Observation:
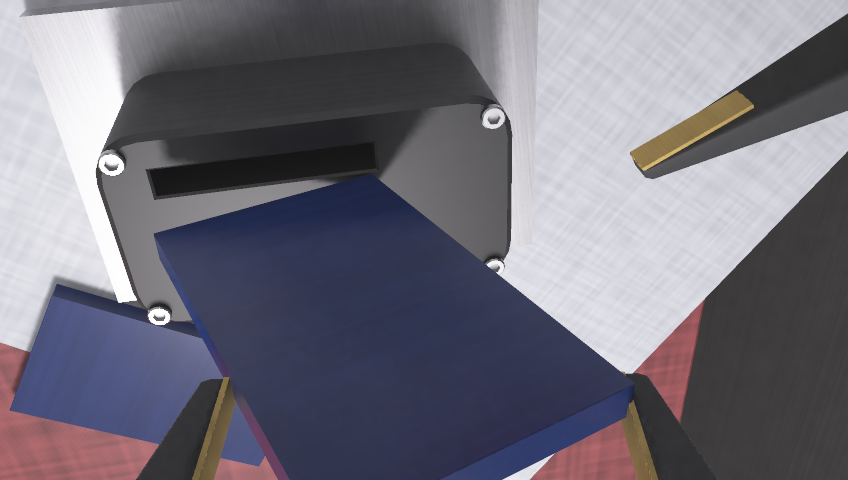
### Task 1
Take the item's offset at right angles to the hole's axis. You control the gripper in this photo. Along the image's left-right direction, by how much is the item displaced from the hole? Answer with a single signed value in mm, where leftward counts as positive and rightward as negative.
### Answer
-1.3 mm
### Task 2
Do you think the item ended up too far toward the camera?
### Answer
No
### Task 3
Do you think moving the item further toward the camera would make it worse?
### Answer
No
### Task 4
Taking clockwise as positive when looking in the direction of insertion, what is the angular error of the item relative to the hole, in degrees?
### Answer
2.0°
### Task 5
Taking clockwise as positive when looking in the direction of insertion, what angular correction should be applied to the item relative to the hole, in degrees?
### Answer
-2.0°
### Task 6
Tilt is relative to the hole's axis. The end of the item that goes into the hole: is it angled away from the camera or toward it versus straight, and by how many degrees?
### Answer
Away from the camera, 5.6°
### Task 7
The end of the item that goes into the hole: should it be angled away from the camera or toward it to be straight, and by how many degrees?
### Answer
Toward the camera, 5.6°
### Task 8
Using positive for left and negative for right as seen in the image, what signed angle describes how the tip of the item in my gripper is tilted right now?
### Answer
20.1°
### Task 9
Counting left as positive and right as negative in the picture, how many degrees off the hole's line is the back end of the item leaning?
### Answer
-20.1°
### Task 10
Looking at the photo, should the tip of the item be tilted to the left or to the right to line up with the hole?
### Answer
To the right.
